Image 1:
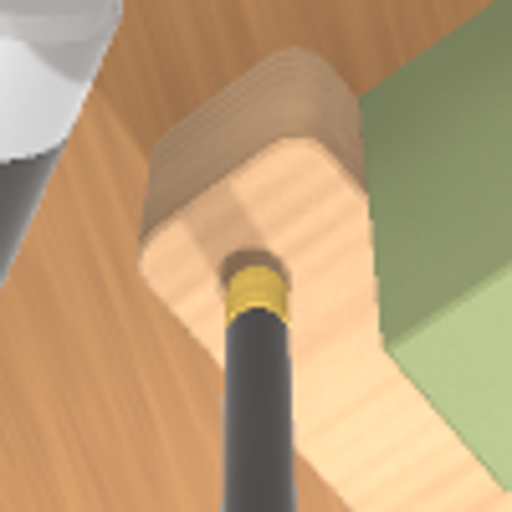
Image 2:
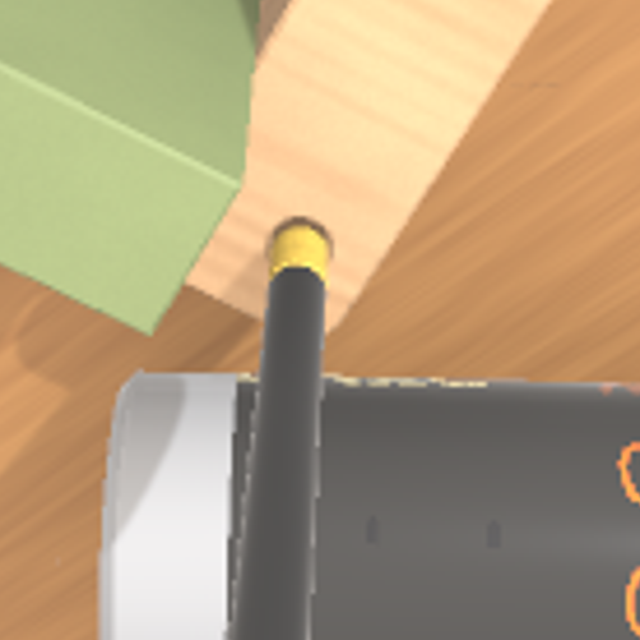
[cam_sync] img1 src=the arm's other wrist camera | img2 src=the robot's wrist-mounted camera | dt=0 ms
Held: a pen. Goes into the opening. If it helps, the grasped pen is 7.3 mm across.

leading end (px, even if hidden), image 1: (257, 290)
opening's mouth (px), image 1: (253, 281)
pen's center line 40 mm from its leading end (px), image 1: (258, 468)
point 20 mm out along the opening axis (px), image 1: (250, 365)
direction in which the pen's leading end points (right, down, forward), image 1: [-0.01, -0.40, 0.92]
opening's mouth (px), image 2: (298, 248)
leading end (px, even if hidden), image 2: (300, 248)
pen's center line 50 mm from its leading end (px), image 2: (283, 463)
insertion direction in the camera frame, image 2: [0.03, -0.42, 0.91]
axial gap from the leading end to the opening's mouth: 1.4 mm
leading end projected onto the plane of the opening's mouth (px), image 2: (300, 243)
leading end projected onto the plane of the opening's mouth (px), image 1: (257, 284)

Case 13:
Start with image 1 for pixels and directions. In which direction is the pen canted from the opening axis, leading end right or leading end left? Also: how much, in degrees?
left, 1°

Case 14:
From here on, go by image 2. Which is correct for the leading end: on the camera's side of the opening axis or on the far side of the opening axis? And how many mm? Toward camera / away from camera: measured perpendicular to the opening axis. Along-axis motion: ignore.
camera's side, 0.6 mm
